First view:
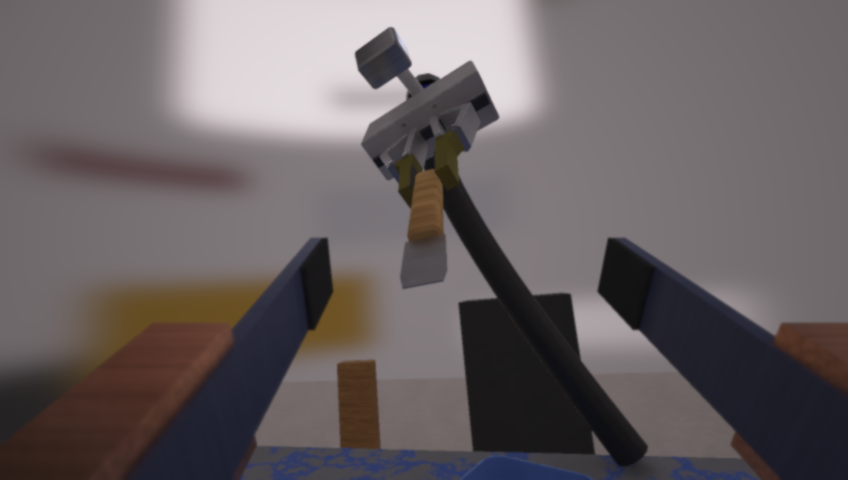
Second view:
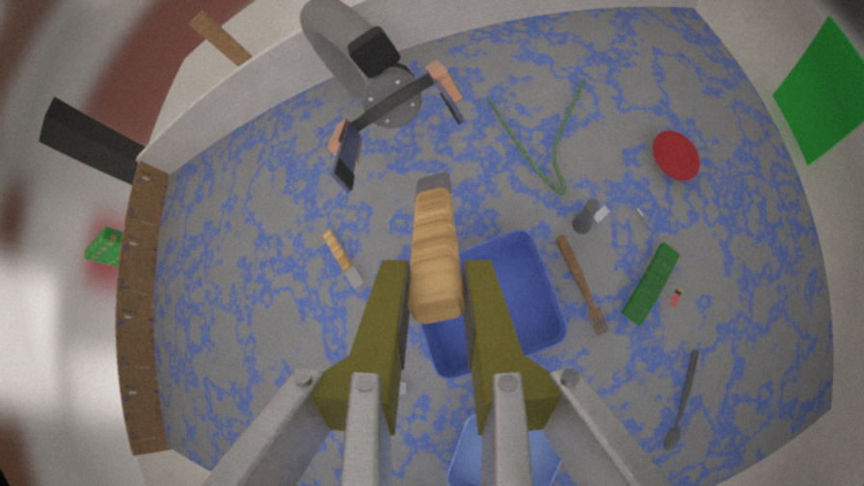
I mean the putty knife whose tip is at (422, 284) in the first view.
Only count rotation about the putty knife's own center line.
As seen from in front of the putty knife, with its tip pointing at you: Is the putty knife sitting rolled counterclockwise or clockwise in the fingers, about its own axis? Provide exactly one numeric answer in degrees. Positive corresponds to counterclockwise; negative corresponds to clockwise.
-15.6
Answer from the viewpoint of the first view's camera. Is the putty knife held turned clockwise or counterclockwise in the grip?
Clockwise
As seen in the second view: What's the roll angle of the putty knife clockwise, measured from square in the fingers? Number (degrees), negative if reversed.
-15.6
